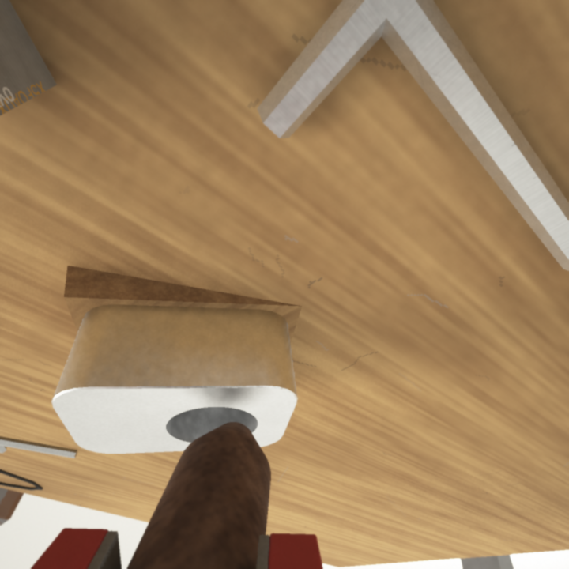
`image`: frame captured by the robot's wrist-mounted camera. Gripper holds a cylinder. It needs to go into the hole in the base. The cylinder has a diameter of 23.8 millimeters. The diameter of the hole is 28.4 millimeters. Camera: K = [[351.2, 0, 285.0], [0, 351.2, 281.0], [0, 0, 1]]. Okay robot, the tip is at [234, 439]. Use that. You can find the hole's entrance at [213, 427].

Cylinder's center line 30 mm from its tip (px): [209, 528]
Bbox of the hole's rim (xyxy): [166, 406, 257, 443]
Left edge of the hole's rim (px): [166, 429]
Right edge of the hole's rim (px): [257, 425]
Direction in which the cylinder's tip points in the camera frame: [0.03, -0.17, 0.98]
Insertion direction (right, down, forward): [-0.10, -0.72, 0.69]
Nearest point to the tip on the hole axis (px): [212, 448]
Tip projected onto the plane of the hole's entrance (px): [234, 417]
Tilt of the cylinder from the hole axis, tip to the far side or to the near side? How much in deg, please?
Far side, 35°
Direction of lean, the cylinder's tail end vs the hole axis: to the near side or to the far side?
Near side
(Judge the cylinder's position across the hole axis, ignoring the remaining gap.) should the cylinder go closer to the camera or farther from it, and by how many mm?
farther from the camera, 6.2 mm
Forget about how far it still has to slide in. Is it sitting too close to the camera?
Yes
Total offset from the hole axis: 8.9 mm
